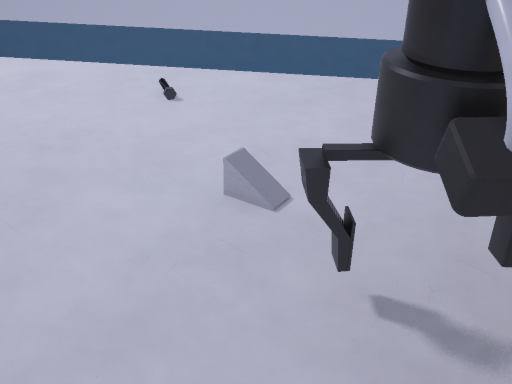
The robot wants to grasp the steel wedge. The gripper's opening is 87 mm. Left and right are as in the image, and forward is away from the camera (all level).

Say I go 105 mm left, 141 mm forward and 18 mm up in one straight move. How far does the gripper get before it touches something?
All the way
